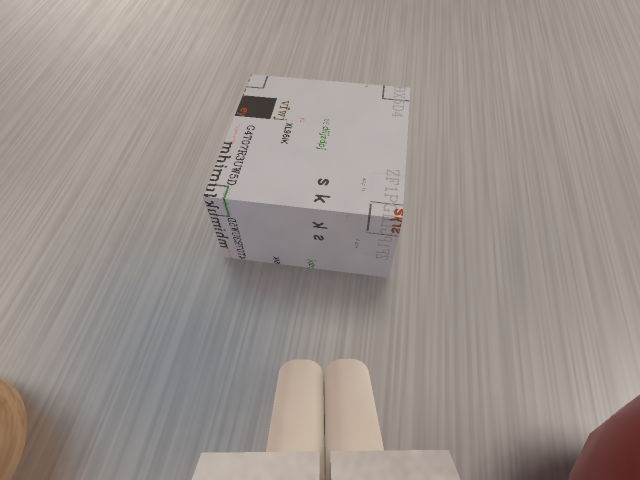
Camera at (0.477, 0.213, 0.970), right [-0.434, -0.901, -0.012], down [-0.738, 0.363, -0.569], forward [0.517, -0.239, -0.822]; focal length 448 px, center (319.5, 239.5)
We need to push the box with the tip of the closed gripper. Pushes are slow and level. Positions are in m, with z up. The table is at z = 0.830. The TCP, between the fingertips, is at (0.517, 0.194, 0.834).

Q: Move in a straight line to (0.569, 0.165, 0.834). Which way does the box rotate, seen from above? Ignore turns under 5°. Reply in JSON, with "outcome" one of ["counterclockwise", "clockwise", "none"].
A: {"outcome": "counterclockwise"}

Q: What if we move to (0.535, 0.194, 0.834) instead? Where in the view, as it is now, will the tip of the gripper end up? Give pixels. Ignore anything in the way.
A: (299, 324)

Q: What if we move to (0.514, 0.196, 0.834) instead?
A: (323, 384)

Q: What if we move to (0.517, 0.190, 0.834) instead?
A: (334, 368)
